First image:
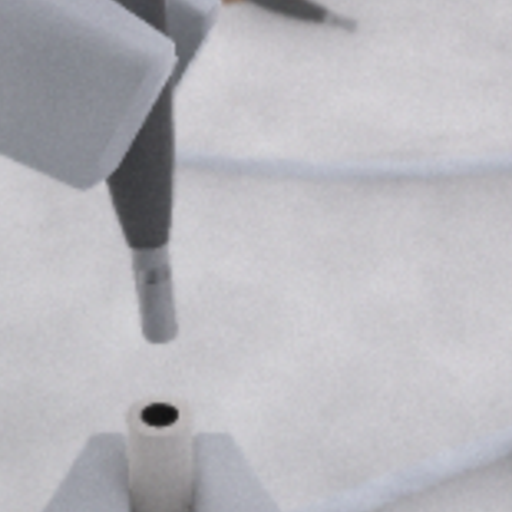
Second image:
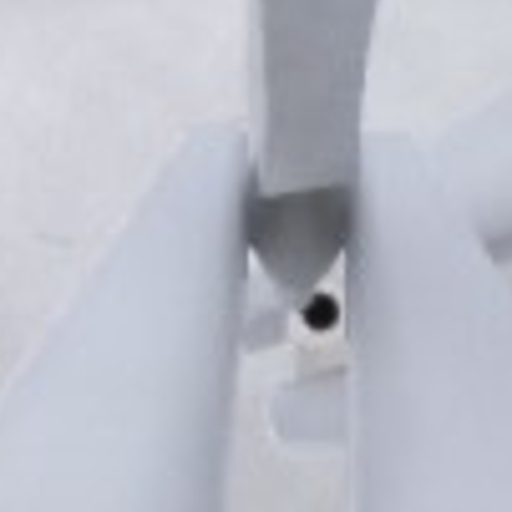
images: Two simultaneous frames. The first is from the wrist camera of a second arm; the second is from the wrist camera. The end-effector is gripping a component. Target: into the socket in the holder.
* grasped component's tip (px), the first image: (160, 335)
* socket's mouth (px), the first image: (159, 414)
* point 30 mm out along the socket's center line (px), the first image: (153, 156)
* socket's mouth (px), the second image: (320, 312)
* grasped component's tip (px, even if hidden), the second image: (295, 292)
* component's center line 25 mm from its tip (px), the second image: (297, 233)
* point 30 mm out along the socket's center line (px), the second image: (321, 215)
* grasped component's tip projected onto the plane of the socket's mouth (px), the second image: (296, 316)
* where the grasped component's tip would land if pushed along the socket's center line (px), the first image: (162, 400)

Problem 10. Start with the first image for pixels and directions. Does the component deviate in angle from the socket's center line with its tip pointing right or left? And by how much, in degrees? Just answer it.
5.3 degrees right

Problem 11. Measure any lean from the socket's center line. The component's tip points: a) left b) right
b

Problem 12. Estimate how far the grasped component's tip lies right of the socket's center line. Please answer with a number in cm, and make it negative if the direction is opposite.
0.0

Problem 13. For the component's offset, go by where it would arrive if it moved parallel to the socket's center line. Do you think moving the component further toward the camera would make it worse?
No

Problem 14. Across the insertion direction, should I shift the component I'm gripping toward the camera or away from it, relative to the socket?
I should shift it toward the camera.
